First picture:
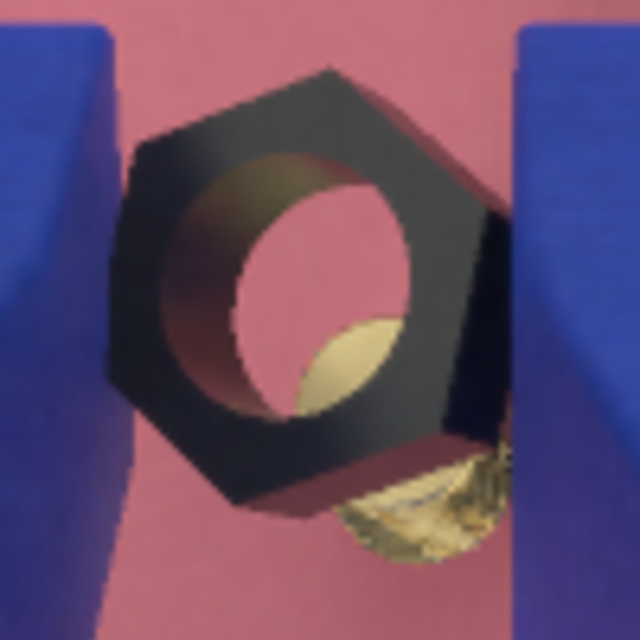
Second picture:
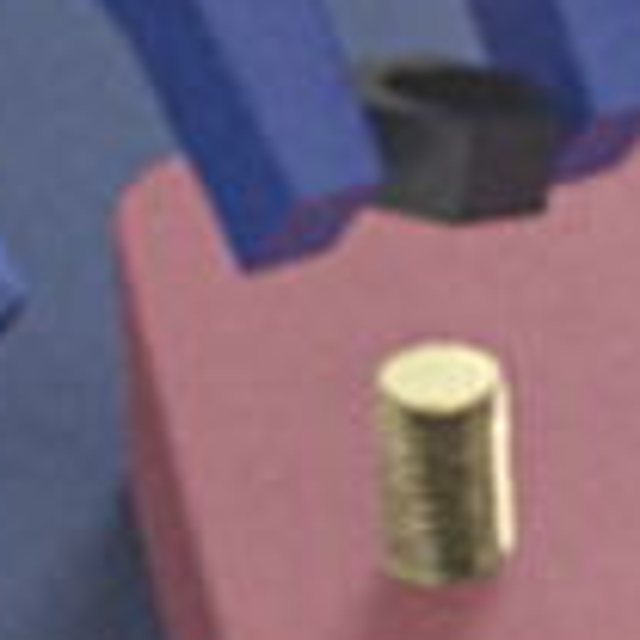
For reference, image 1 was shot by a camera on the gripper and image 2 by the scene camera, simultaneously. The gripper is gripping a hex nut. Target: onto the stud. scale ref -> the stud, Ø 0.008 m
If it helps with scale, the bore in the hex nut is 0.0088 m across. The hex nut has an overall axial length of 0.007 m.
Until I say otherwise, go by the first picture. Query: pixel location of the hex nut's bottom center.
[351, 310]

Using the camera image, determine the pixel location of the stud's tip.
[390, 410]

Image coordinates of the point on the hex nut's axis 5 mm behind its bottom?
[302, 291]

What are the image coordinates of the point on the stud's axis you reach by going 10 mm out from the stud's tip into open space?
[362, 354]

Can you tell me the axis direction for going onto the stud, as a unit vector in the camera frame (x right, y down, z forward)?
[0.06, 0.36, 0.93]

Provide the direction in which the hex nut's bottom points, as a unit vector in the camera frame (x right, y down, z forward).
[0.28, 0.25, 0.93]

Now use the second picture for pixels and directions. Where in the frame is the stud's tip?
[439, 375]

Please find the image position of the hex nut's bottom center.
[435, 192]

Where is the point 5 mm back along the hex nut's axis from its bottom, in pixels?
[446, 116]

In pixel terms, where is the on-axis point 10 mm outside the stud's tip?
[432, 236]

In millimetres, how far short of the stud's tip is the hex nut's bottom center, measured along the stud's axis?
13.5 mm

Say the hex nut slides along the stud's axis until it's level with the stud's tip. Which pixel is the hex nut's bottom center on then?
[444, 381]

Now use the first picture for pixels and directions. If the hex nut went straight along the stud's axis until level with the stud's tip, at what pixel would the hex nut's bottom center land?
[390, 391]

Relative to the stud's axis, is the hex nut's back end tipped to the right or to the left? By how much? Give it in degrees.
Left, 13 degrees

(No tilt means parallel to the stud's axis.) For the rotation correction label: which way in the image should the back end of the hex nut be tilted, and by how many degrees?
Right, 13°

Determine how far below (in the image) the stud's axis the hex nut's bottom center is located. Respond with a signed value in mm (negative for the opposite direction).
-0.8

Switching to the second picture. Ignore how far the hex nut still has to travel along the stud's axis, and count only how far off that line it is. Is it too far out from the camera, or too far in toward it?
Too far in toward the camera, 0.7 mm.

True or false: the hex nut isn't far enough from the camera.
True
